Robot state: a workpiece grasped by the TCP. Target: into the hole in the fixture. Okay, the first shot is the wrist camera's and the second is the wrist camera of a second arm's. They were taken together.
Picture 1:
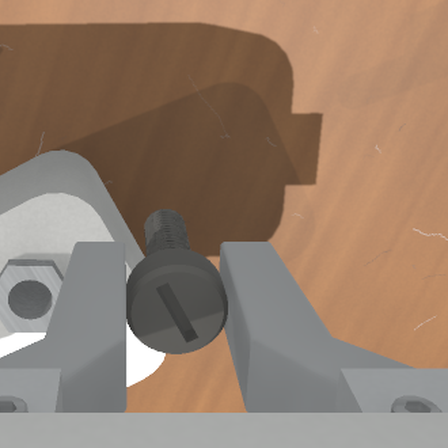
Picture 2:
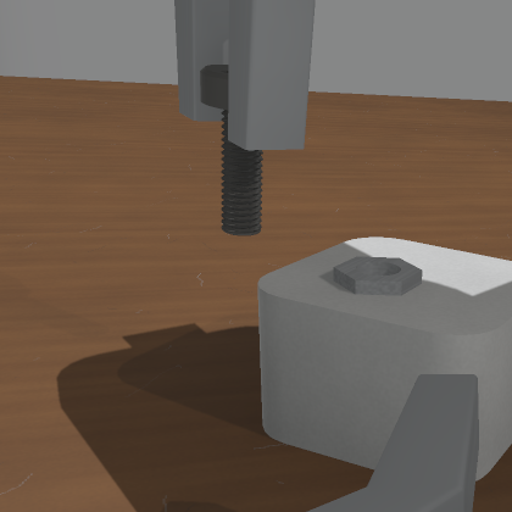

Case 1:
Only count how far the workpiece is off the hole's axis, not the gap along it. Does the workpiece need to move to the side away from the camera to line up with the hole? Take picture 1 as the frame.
Yes
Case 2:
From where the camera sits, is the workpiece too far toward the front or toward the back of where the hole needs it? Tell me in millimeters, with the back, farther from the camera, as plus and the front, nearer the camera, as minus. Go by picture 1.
-14.9 mm
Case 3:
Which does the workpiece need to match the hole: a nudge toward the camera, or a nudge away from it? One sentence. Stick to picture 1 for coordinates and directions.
It needs a nudge away from the camera.
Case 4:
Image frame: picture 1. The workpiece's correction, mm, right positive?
-27.1 mm
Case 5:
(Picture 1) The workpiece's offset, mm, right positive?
27.1 mm
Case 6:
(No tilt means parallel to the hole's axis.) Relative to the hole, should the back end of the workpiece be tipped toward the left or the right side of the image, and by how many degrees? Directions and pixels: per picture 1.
Toward the right side, 4 degrees
